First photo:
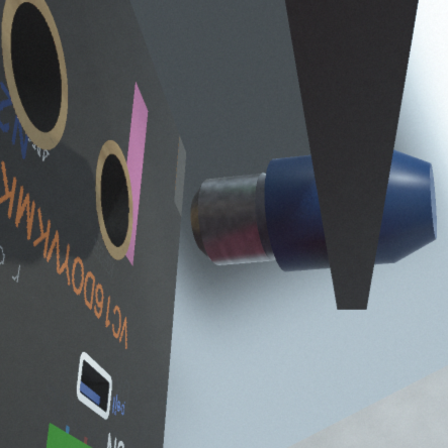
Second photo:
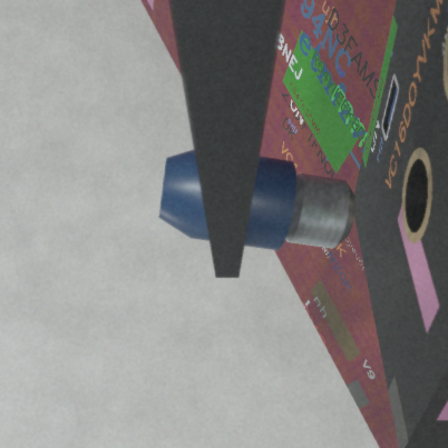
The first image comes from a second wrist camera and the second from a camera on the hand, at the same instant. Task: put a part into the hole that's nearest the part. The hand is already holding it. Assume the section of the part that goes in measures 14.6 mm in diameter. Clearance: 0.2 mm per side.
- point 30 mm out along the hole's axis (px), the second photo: (269, 196)

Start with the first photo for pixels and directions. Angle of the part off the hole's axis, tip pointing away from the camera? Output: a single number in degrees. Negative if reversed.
10
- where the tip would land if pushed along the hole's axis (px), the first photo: (125, 223)
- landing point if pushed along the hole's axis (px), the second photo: (408, 216)
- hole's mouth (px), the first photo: (115, 201)

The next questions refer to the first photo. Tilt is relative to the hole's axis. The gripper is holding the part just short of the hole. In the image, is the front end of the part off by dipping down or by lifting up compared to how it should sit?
down
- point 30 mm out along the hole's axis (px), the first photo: (298, 201)
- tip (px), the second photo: (346, 216)
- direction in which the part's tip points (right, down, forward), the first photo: [-0.98, 0.06, 0.18]
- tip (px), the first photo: (202, 223)
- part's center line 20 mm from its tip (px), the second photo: (255, 202)
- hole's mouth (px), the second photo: (416, 196)

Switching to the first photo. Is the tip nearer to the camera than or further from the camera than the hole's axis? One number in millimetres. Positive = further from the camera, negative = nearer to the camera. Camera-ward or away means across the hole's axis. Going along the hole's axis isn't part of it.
5

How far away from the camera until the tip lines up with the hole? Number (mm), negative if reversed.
-5
